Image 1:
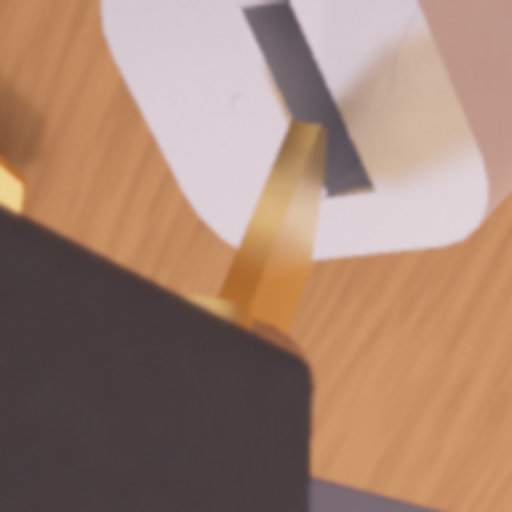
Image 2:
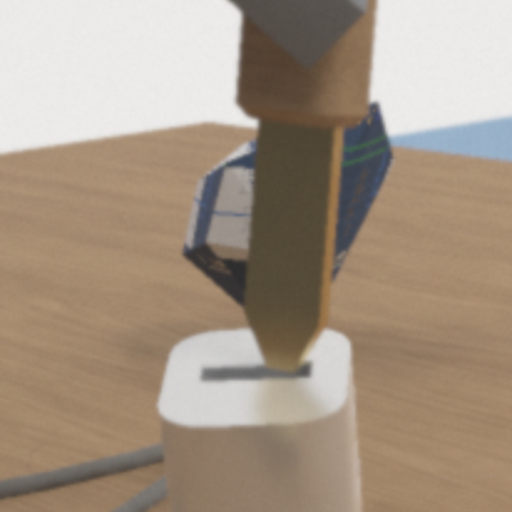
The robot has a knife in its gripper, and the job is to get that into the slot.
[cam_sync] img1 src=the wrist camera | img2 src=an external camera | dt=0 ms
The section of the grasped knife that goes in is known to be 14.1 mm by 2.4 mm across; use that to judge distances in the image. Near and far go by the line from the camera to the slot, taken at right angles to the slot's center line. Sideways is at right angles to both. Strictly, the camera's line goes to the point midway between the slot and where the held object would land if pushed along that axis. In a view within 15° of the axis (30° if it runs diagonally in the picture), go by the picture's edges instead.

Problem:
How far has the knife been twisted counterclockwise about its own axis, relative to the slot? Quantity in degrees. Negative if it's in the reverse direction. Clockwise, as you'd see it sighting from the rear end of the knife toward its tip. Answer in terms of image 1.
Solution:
-31
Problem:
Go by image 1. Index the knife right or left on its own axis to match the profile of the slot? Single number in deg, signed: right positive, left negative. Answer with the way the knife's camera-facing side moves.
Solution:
-31
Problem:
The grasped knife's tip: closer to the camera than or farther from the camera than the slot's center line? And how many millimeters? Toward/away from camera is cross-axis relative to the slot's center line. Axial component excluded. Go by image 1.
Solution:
2.2 mm farther
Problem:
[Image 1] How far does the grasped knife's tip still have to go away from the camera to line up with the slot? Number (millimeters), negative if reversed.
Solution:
-2.2
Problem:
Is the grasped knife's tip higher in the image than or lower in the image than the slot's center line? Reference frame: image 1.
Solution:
Lower
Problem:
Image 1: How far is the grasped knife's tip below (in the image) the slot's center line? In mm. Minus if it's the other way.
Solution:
3.6
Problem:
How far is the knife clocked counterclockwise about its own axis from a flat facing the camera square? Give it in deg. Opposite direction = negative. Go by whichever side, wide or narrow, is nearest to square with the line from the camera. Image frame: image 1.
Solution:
14
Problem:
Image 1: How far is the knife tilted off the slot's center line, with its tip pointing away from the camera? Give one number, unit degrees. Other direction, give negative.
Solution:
13
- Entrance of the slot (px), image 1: (306, 101)
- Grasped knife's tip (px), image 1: (319, 150)
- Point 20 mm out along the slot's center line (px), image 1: (177, 206)
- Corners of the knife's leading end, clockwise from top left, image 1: (313, 123), (327, 126), (324, 175), (310, 172)
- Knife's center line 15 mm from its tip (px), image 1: (284, 240)
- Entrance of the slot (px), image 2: (255, 371)
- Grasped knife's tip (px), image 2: (281, 369)
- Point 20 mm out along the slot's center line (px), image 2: (244, 252)
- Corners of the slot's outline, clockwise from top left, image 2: (202, 365), (310, 361), (308, 376), (198, 380)
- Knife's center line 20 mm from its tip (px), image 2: (291, 240)
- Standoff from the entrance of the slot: 0.4 mm
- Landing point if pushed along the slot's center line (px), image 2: (281, 372)
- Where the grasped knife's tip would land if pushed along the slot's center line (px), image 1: (321, 147)
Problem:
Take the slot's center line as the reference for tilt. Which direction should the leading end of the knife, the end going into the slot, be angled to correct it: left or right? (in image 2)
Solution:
right
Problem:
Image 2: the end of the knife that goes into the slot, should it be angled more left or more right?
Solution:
right
